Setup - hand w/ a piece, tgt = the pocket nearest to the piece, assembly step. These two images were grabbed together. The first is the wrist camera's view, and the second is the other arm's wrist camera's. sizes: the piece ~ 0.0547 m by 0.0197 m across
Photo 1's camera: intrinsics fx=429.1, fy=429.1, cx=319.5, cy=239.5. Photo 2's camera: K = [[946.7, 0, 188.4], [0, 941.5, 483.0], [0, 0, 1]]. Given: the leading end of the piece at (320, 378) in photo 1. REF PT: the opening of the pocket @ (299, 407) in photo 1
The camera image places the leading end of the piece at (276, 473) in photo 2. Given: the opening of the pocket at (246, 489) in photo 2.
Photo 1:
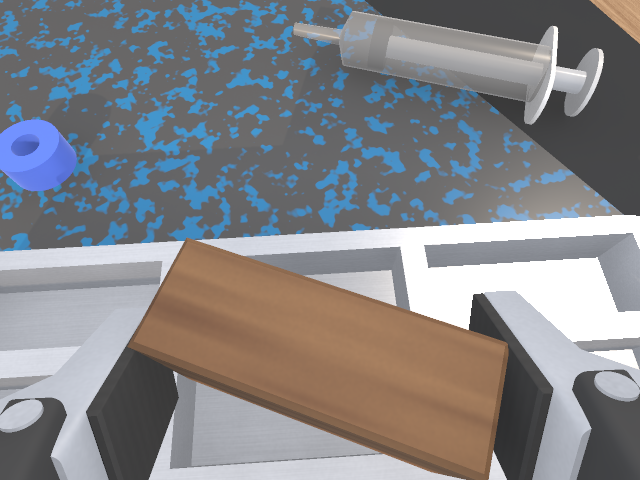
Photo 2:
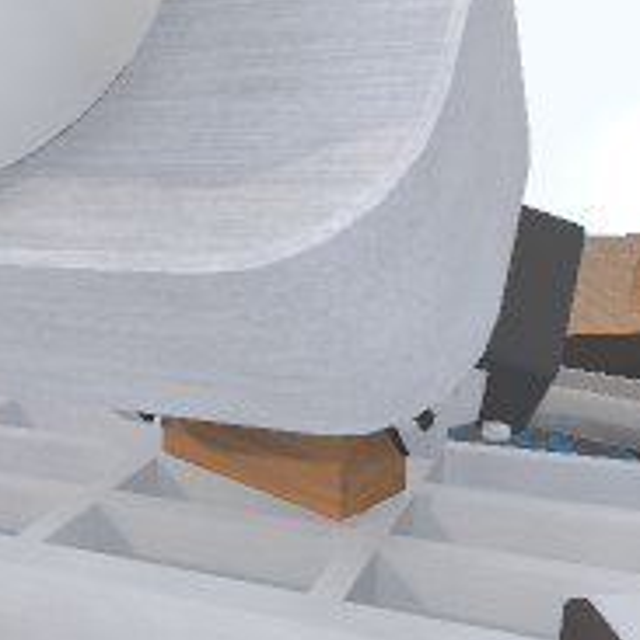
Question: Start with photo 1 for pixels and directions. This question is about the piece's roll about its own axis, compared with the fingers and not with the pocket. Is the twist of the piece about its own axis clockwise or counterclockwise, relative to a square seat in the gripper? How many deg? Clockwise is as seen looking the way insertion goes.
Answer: 22 degrees clockwise
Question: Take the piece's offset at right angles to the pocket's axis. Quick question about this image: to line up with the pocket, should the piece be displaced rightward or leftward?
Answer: It should be displaced leftward.
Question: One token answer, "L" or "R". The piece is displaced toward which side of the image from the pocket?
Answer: R
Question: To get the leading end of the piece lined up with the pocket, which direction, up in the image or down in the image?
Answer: down
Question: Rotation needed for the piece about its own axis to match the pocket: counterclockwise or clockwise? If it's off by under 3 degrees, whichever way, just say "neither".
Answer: counterclockwise
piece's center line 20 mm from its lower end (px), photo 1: (319, 362)
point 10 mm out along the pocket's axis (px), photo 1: (297, 402)
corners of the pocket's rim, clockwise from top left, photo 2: (111, 489), (156, 456), (385, 488), (355, 528)
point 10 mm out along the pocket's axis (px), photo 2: (244, 446)
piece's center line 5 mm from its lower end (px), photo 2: (275, 452)
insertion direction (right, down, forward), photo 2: [0.05, 0.92, 0.40]
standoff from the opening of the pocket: 2.4 mm
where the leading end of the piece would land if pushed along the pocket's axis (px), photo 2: (276, 482)
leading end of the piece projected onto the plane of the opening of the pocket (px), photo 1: (320, 380)
